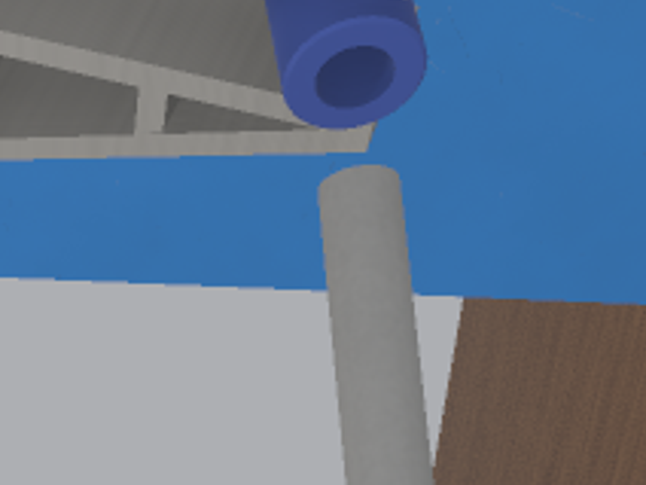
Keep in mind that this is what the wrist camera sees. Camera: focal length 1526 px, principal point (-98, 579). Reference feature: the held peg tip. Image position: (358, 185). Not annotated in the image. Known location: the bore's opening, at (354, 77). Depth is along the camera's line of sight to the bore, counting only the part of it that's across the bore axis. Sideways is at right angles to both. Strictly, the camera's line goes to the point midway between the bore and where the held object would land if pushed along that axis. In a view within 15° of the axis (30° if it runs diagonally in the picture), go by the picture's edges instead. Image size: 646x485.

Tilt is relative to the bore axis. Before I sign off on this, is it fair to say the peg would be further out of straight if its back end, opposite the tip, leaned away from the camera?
Yes
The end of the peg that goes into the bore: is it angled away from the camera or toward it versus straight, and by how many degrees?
Toward the camera, 15°
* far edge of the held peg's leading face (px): (363, 203)
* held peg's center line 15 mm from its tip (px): (374, 342)
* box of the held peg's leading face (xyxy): [318, 164, 399, 205]
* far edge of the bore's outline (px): (361, 106)
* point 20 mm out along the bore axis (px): (391, 237)
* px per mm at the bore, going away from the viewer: 8.2
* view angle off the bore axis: 43°
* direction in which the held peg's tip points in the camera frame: [-0.01, -0.96, 0.27]
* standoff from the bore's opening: 13 mm
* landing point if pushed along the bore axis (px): (336, 86)
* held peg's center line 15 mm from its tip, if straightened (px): (387, 315)
